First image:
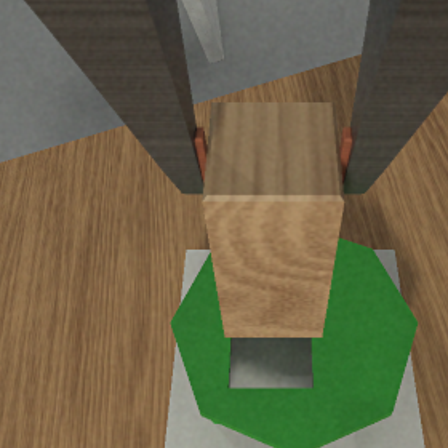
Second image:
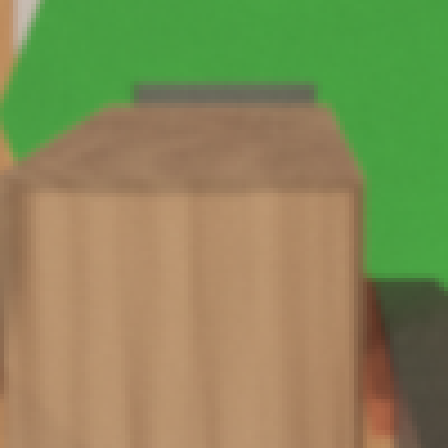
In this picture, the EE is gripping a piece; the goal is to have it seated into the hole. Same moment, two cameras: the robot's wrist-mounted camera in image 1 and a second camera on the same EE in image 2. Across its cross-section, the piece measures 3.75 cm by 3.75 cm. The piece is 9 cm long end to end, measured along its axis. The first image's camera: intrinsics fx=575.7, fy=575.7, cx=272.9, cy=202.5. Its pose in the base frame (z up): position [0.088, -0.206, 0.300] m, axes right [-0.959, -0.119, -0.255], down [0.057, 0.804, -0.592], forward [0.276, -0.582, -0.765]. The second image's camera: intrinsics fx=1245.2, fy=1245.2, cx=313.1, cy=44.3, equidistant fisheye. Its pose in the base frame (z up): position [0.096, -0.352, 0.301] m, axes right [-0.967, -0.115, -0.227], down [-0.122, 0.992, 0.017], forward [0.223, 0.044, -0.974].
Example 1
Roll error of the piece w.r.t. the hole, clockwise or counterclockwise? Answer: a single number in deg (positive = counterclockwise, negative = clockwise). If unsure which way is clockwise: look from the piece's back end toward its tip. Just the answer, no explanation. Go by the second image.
0
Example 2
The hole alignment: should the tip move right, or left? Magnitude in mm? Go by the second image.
left, 1.1 mm
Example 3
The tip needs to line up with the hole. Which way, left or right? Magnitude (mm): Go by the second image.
left, 1.1 mm
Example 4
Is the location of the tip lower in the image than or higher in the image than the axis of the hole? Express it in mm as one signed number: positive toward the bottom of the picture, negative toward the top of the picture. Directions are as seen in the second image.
+0.3
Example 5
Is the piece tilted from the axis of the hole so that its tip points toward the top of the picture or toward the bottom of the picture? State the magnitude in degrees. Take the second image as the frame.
up, 1 deg
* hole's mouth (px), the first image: (271,347)
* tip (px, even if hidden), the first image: (273,295)
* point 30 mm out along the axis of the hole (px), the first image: (271,319)
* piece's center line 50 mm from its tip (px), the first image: (273,226)
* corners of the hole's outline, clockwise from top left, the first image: (232,310), (310,310), (314,388), (228,388)
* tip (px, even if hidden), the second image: (219,213)
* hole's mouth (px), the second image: (225,175)
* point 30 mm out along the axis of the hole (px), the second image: (219,194)
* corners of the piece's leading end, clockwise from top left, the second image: (115,112), (321,111), (321,311), (120,312)
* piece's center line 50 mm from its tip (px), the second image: (202,277)
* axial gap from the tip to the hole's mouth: 52.0 mm
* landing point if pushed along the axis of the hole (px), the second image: (230,176)
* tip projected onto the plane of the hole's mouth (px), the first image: (273,348)
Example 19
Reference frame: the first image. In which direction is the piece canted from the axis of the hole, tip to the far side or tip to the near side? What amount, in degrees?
far side, 1 deg
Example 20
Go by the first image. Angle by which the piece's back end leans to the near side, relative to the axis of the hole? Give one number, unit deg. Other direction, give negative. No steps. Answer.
+1
